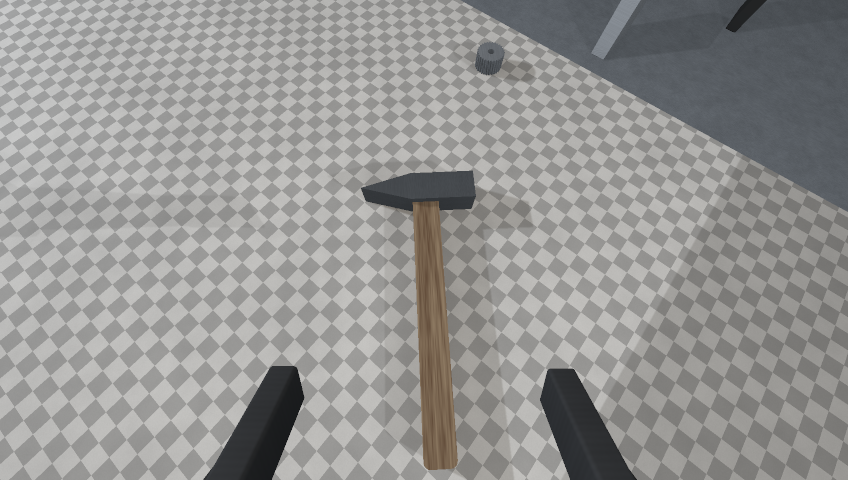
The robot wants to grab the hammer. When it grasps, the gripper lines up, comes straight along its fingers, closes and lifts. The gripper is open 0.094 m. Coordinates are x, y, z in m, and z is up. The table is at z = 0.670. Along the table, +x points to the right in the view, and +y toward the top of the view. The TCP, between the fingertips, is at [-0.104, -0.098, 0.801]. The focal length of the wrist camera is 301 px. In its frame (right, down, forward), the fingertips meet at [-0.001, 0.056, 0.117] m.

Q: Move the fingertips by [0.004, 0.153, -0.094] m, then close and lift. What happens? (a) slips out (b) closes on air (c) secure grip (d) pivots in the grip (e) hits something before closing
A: b

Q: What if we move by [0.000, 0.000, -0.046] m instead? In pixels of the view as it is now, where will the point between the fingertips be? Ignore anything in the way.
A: [422, 374]

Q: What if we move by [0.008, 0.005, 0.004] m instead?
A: [444, 369]
